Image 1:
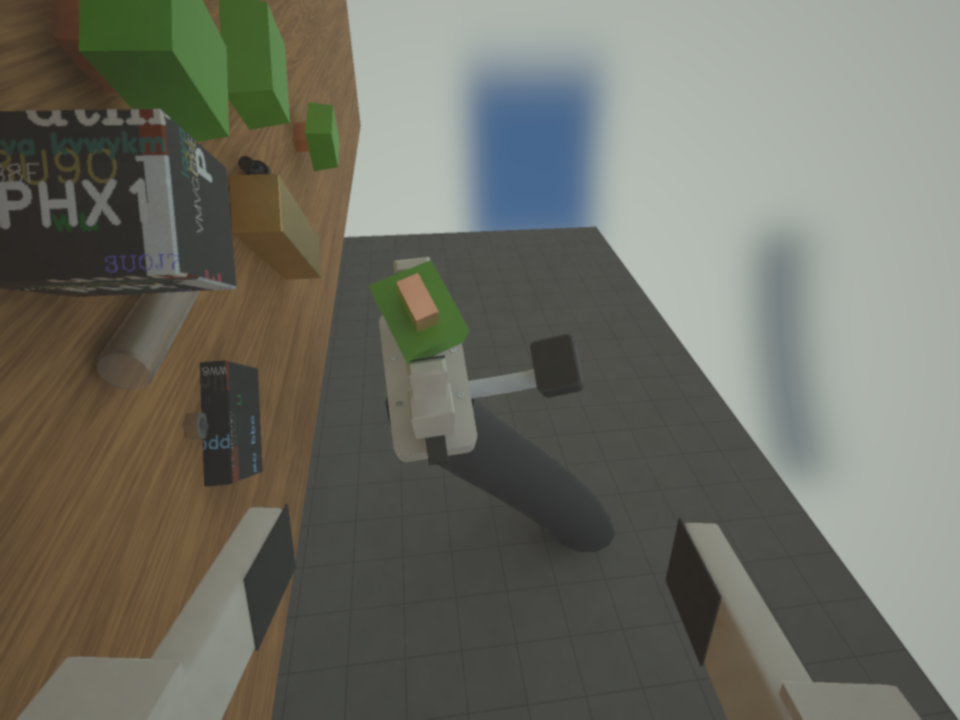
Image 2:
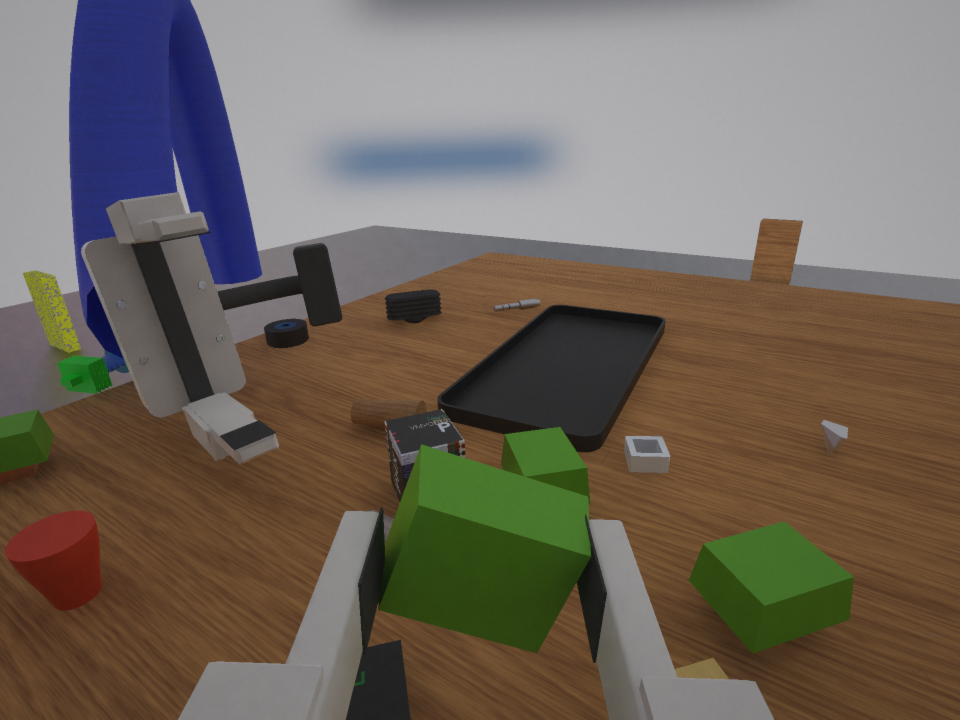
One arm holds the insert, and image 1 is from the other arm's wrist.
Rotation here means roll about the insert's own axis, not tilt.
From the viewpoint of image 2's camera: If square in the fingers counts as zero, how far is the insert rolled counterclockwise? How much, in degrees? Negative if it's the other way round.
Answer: -18
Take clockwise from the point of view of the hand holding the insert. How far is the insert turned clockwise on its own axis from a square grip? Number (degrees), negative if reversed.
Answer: 18
